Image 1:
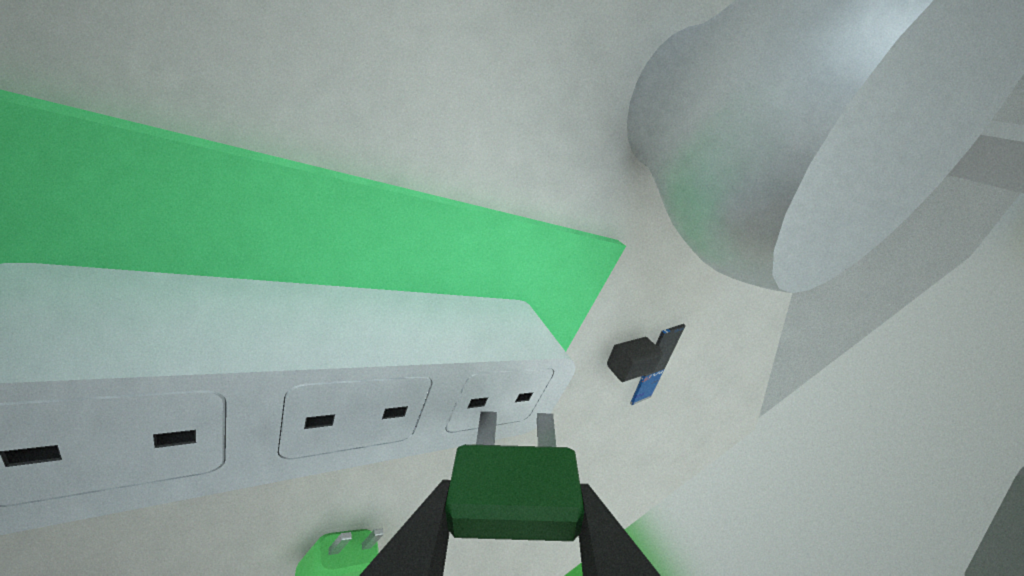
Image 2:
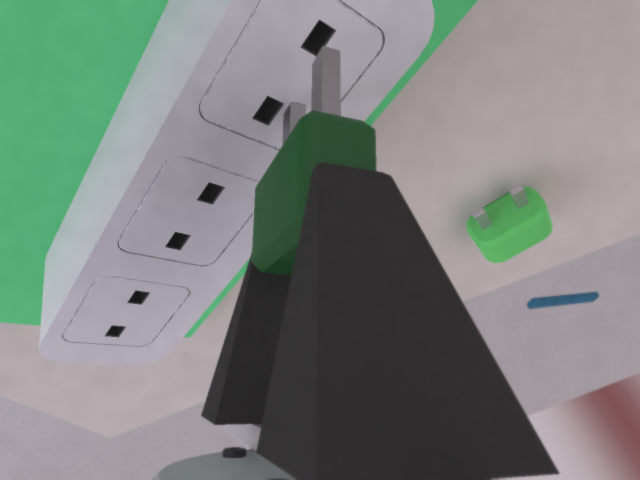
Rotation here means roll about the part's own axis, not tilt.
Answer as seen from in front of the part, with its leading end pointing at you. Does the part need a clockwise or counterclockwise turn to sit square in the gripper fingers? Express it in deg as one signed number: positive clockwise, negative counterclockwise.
0
